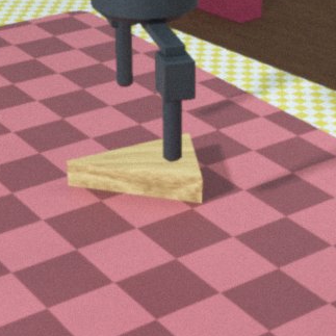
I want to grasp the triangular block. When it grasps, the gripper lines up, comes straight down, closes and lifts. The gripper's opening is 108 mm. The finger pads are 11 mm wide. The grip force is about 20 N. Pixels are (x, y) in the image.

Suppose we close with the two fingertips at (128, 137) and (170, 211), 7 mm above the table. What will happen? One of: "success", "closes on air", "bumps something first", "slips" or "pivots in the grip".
success
